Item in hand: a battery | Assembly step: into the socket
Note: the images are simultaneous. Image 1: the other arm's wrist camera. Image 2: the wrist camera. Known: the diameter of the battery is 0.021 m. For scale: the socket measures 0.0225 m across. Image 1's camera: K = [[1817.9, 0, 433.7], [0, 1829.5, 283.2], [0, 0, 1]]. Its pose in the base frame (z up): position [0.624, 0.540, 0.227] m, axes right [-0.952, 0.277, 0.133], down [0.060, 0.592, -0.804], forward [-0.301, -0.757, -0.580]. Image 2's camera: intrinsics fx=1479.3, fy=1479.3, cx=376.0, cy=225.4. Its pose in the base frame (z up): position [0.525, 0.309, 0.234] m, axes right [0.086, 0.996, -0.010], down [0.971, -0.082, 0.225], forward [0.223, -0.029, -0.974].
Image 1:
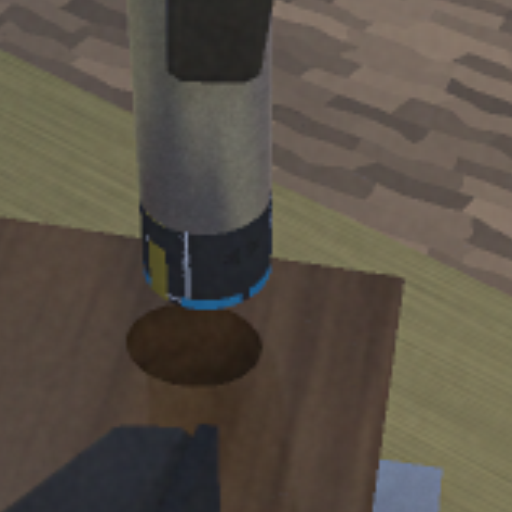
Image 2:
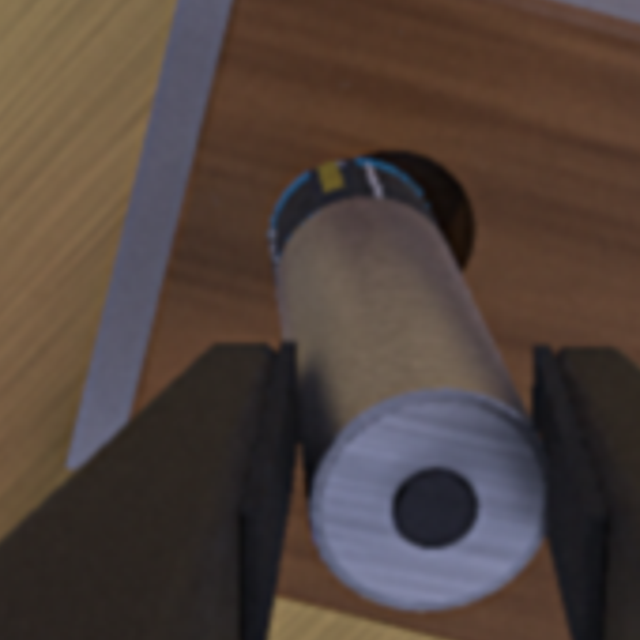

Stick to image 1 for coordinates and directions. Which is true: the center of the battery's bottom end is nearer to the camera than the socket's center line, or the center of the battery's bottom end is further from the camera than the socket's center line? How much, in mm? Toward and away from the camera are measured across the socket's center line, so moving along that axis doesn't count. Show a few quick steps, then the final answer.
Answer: Image 1: tip at (207, 266), socket at (194, 343)
Image 2: tip at (351, 236), socket at (393, 230)
Let g be the gap along the axis, d the offset away from image 1's camera, and s the offset to the right in image 1
s ≈ 1.3 mm
In image 1 it looks 12.9 mm out along the axis: 0.79 g + 0.62 d = 12.9
In image 2 it looks -5.4 mm across the axis (right is positive): -0.99 d + 0.14 s = -5.4
Solving: g = 11.9 mm, d = 5.6 mm
Answer: further, 5.6 mm
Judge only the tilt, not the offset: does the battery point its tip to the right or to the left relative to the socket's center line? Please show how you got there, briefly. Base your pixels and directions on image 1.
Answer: Tip at (207, 266)
30 mm back along its center line: (203, 124)
If it were straight, that would be at (219, 109)
The difference has a component of 14.9 px to the left
At about 6.5 px/mm, that's 14.9 / 6.5 = 2.3 mm
Its tail end leans asin(2.3 / 30) = 4° that way, so its tip points to the right
Answer: right
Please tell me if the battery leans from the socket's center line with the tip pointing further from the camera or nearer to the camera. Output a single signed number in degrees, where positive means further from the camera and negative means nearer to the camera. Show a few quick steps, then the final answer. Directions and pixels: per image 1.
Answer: Tip at (207, 266)
30 mm back along its center line: (203, 124)
If it were straight, that would be at (219, 109)
The difference has a component of 13.8 px nearer to the camera
At about 3.37 px/mm, that's 13.8 / 3.37 = 4.1 mm
Its tail end leans asin(4.1 / 30) = 8° that way, so its tip points further from the camera
Answer: 8
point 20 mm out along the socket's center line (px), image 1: (201, 245)
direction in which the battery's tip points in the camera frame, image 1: [-0.06, 0.72, 0.69]
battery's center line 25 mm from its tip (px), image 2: (373, 308)
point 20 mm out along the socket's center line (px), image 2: (393, 267)
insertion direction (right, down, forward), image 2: [0.01, -0.22, 0.97]
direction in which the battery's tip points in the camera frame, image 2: [-0.11, -0.31, 0.94]
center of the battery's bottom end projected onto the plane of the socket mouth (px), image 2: (353, 216)
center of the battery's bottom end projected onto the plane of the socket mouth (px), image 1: (203, 323)
